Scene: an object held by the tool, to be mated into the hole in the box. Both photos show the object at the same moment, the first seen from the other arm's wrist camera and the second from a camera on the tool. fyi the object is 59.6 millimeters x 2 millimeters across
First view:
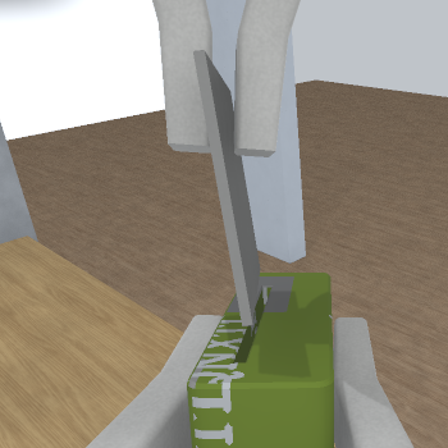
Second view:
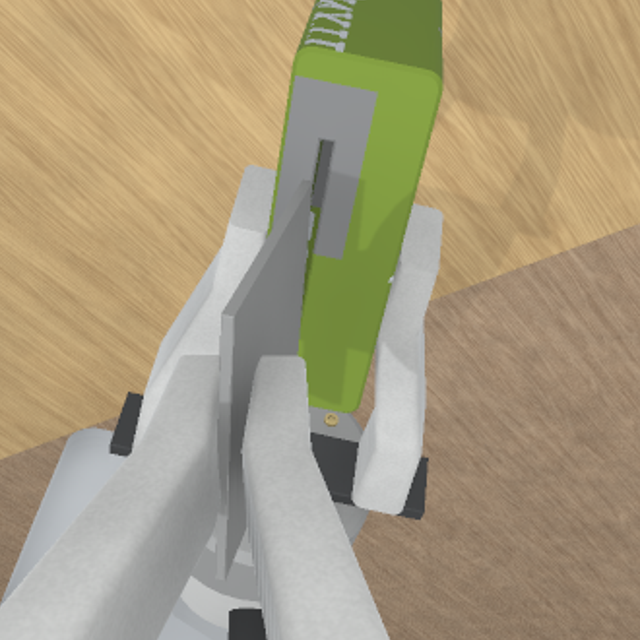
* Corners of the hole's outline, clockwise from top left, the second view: (320, 140), (333, 143), (290, 370), (279, 368)
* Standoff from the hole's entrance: 8.0 mm
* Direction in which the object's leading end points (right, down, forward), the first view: [0.13, 0.96, 0.24]
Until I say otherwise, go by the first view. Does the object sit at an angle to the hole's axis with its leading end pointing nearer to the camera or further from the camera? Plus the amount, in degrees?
3.3° nearer
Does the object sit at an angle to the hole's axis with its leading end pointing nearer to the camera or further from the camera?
Nearer
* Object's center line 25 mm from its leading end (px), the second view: (265, 374)
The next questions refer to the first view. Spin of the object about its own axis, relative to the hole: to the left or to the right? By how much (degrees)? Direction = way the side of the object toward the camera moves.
5.1° right
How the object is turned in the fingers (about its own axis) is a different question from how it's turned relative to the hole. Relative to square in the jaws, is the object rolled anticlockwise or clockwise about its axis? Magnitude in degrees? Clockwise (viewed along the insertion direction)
5.5° clockwise
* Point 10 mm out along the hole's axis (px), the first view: (254, 279)
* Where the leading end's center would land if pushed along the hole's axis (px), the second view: (302, 286)
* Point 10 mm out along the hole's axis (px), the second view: (298, 292)
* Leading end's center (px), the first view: (253, 292)
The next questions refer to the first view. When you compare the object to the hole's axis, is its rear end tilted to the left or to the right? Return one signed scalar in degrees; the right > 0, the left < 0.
-6.9
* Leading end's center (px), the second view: (297, 306)
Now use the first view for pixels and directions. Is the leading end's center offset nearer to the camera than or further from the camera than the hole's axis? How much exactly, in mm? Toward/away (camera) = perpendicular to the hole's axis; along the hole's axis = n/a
5.2 mm nearer
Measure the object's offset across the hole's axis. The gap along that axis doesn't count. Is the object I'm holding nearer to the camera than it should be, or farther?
It's nearer than it should be.
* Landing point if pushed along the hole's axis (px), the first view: (254, 323)
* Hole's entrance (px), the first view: (255, 316)
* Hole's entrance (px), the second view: (304, 266)
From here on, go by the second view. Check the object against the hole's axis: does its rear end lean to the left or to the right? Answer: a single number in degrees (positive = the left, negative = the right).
7.4
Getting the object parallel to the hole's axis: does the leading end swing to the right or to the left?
Left
